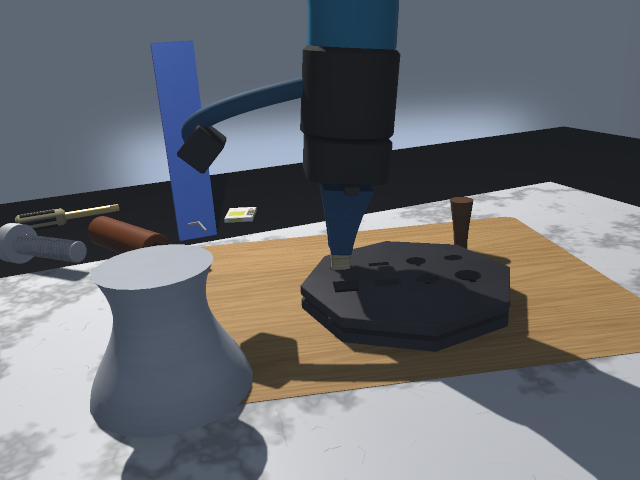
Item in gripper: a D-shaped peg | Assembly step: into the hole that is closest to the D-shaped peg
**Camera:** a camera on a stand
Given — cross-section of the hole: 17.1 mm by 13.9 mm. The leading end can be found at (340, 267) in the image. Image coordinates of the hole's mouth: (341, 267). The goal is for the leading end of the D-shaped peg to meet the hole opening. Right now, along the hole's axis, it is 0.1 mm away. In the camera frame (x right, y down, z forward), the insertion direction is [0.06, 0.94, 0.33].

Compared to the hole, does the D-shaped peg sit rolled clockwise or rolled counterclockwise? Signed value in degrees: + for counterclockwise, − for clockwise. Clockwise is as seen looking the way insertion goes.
0
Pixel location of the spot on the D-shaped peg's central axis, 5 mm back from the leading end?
(340, 261)
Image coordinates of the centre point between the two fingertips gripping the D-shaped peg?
(339, 251)
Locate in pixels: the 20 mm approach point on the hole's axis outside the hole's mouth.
(339, 243)
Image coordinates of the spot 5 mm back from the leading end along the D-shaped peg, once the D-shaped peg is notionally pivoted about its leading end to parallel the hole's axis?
(340, 261)
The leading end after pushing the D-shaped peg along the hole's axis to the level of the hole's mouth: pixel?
(340, 267)
